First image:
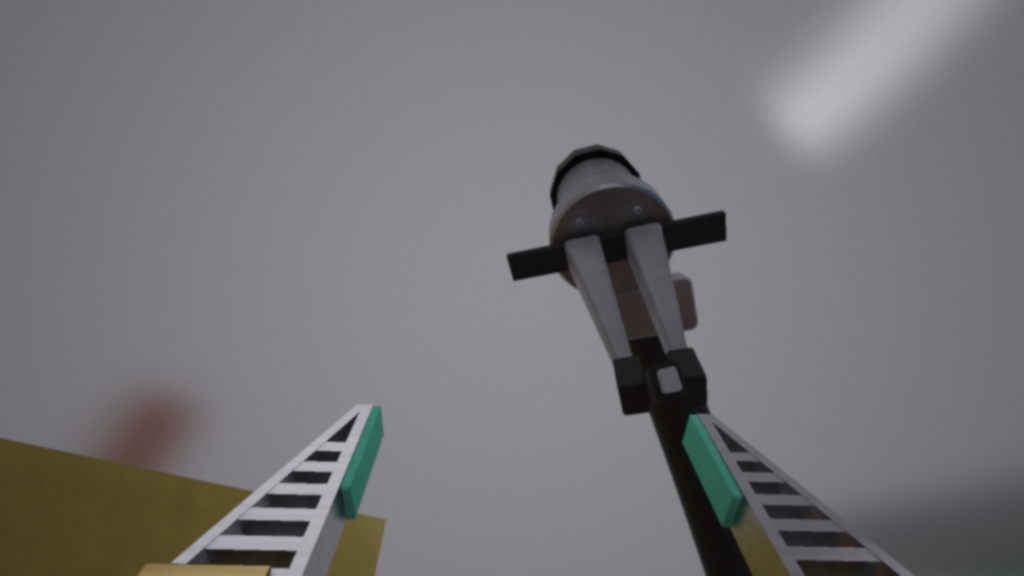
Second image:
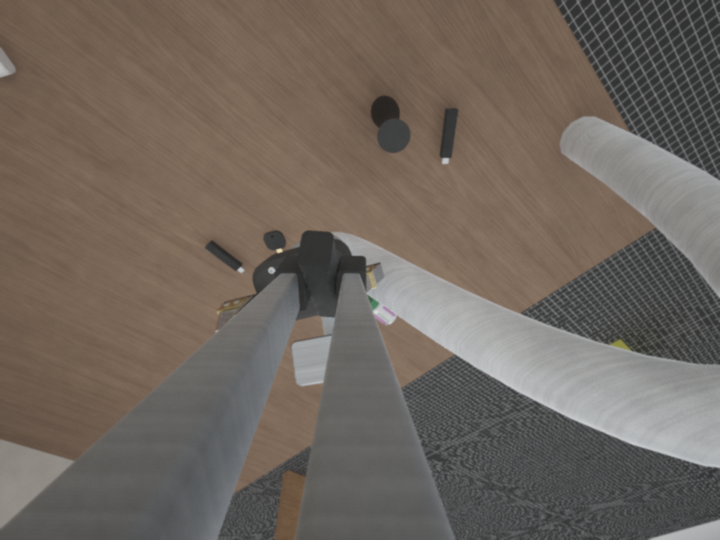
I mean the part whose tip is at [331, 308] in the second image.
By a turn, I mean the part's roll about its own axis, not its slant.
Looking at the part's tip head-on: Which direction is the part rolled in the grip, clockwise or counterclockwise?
counterclockwise
